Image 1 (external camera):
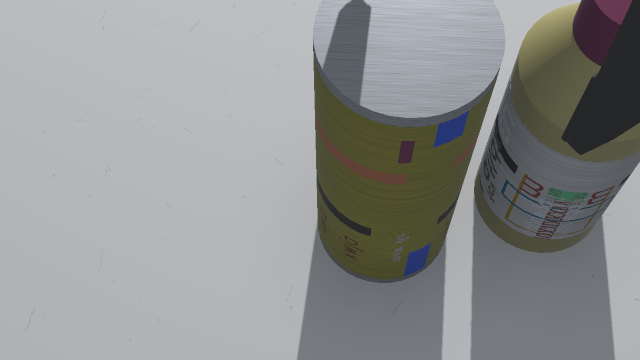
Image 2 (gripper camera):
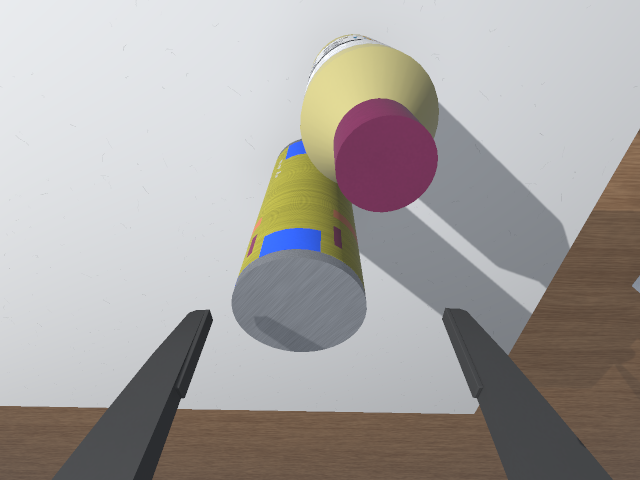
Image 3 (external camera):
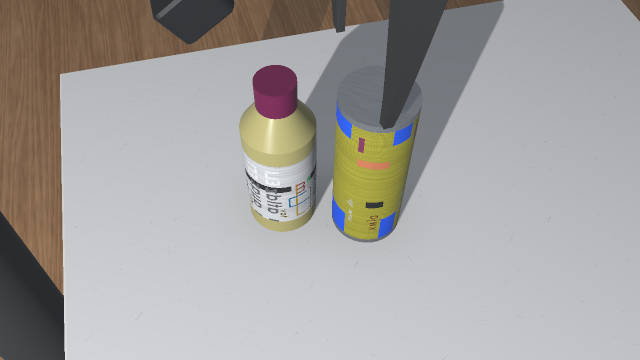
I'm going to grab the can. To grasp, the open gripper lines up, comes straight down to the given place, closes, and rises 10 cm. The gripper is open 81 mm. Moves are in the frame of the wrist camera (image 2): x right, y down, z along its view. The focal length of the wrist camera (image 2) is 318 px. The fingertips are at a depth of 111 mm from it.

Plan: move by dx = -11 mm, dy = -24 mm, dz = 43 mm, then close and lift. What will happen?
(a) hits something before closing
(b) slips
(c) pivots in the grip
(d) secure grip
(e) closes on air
d
